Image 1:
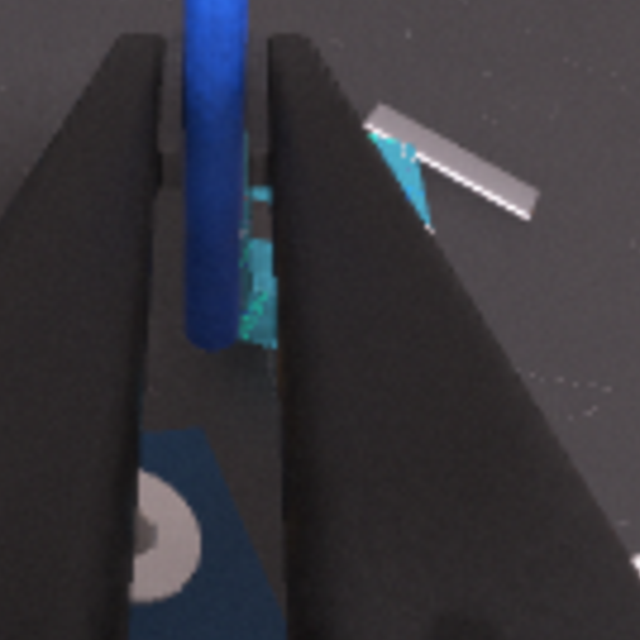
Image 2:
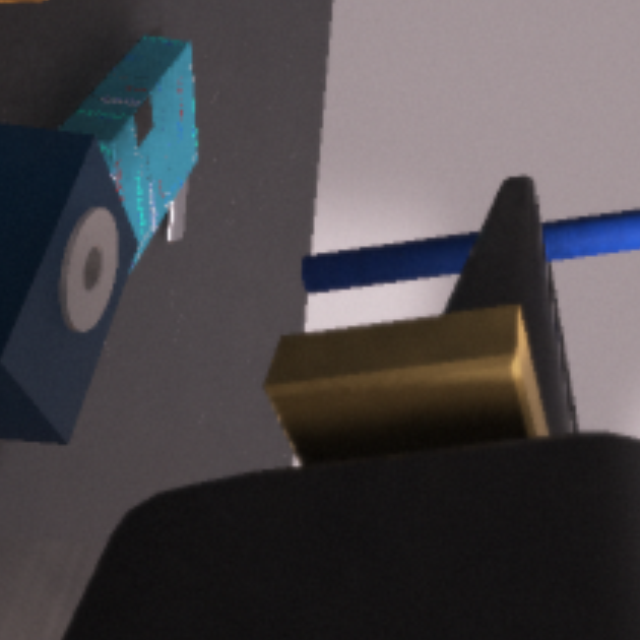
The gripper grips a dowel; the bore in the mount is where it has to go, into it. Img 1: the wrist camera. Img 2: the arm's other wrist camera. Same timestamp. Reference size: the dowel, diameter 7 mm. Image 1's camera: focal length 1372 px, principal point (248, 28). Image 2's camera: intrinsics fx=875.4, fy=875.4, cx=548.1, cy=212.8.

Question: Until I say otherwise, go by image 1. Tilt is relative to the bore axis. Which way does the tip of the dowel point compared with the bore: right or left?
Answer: Right
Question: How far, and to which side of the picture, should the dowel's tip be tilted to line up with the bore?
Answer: 17° to the left
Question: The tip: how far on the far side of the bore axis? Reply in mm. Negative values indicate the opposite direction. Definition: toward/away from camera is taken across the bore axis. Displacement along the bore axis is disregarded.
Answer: 4.8
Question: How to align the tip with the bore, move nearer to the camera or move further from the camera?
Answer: Nearer
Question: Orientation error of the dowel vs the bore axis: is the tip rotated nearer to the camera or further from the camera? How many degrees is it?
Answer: Further, 7°
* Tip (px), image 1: (211, 329)
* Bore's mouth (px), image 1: (128, 530)
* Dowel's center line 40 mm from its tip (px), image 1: (214, 73)
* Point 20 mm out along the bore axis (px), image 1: (174, 434)
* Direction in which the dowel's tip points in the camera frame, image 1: [-0.02, 0.83, 0.55]
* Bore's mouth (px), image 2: (94, 269)
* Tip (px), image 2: (308, 274)
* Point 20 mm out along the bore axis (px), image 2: (216, 282)
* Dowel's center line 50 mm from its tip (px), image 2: (587, 236)
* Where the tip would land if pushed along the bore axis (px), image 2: (105, 252)
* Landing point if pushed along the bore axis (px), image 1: (130, 499)
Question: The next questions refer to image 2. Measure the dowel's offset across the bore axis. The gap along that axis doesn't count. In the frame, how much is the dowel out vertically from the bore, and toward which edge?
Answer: 3.2 mm, toward the top edge
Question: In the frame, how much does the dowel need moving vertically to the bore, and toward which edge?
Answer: 3.2 mm, toward the bottom edge
